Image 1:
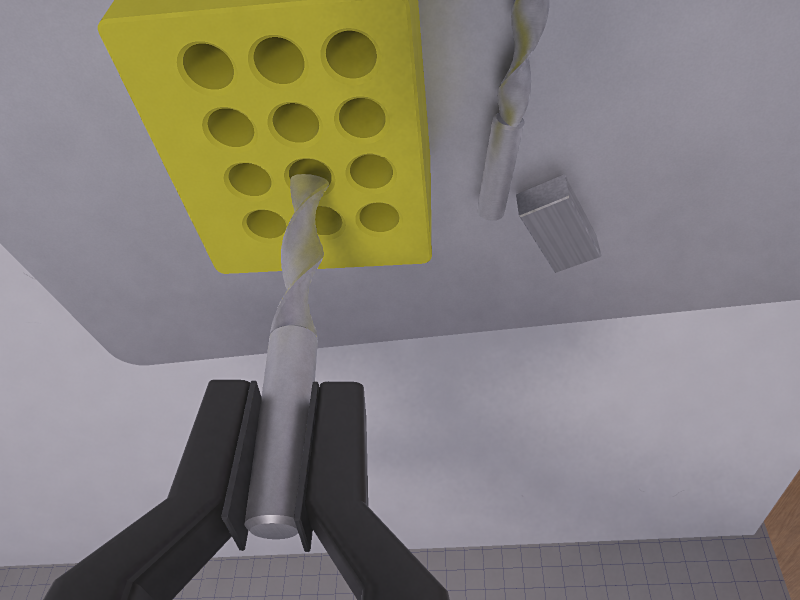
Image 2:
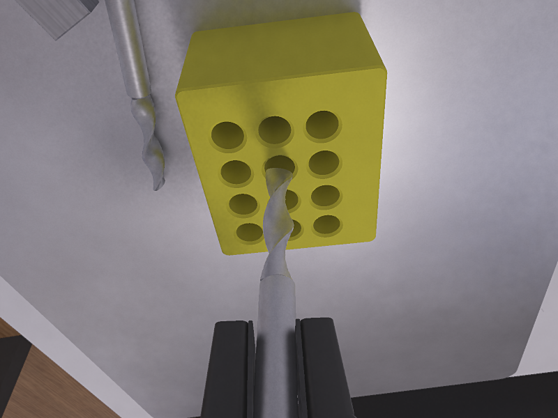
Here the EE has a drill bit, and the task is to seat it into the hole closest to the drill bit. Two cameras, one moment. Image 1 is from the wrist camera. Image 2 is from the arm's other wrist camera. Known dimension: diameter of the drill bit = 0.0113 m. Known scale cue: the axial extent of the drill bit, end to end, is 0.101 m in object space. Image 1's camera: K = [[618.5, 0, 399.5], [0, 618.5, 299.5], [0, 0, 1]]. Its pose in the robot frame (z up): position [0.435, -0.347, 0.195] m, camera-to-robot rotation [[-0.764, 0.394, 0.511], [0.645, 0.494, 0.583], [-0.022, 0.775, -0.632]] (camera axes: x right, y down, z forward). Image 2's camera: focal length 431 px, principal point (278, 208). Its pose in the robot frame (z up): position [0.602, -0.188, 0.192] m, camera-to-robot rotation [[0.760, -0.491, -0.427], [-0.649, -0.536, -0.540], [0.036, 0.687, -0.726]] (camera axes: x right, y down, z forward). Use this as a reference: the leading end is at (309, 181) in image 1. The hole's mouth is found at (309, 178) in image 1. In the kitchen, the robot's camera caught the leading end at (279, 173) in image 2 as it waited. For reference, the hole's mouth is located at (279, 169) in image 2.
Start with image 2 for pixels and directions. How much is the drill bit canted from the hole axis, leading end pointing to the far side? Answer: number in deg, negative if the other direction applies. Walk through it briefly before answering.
If it were straight, the drill bit would be seen about 39° from end-on
It's seen about 39° from end-on
Its back end leans 39 - 39 = 0°
So: 0
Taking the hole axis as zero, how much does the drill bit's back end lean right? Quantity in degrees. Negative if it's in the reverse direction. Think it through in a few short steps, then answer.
Leading end at (279, 173)
50 mm back along its center line: (277, 269)
If it were straight, that would be at (284, 269)
The difference has a component of 7.2 px left
At about 3.08 px/mm, that's 7.2 / 3.08 = 2.3 mm
Its back end leans asin(2.3 / 50) = 3° that way, so its leading end points right
So: -3
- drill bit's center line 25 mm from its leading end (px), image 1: (303, 242)
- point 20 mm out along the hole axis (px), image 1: (301, 226)
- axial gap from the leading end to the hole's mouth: 1.7 mm
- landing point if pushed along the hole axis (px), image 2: (279, 170)
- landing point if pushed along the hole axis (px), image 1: (310, 177)
